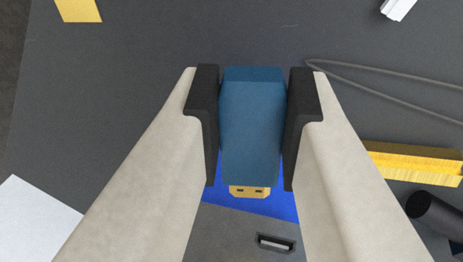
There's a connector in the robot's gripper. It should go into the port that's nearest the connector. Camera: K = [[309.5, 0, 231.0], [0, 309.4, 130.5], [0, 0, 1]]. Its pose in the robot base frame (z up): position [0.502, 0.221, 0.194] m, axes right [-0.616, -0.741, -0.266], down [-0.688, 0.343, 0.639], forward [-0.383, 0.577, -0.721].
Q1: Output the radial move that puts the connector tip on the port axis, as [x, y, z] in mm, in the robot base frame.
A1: [-7.3, -8.9, 0.6]

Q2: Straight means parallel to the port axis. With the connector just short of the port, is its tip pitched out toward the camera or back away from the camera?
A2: Back away from the camera

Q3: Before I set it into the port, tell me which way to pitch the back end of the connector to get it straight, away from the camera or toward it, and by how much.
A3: Away from the camera by 2°

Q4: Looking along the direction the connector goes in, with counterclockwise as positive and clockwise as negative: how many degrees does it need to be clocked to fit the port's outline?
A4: -11°

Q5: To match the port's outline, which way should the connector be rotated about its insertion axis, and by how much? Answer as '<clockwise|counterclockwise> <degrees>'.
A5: clockwise 11

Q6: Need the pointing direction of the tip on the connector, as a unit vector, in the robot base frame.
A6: [-0.78, 0.63, -0.03]

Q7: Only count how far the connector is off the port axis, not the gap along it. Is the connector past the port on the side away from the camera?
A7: Yes
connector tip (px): (249, 192)
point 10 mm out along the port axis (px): (277, 230)
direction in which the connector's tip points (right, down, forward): [0.02, 0.73, 0.69]
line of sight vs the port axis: 29°
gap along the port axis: 28.4 mm
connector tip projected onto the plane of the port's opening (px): (247, 235)
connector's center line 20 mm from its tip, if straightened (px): (251, 152)
